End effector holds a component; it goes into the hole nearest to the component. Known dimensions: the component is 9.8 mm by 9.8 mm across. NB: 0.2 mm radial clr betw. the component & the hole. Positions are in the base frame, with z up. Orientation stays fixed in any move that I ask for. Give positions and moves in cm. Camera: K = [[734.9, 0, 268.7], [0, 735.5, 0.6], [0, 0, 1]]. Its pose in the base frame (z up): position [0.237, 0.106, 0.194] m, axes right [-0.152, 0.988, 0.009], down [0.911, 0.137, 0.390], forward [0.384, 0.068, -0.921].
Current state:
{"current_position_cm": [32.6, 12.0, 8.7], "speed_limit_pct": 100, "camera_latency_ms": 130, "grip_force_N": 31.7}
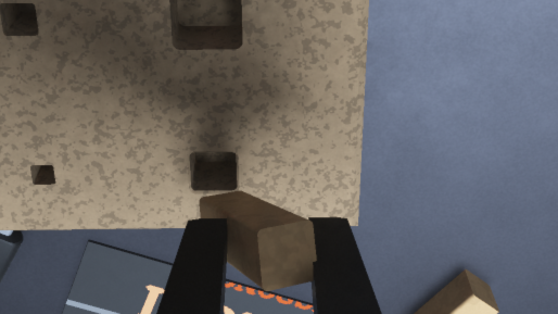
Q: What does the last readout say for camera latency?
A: 130 ms

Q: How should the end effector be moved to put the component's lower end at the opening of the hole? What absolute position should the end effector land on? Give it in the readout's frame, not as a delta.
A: [32.4, 11.7, 7.5]
